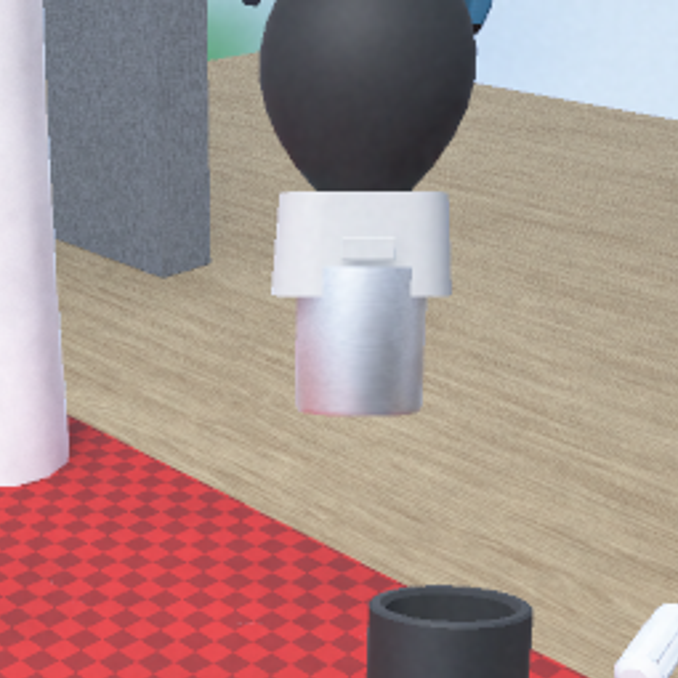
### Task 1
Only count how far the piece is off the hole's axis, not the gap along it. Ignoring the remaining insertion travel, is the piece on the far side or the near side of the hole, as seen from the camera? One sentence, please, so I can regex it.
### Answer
It is on the near side.

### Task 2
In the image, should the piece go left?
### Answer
No

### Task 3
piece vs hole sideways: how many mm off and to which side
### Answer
11.6 mm, left
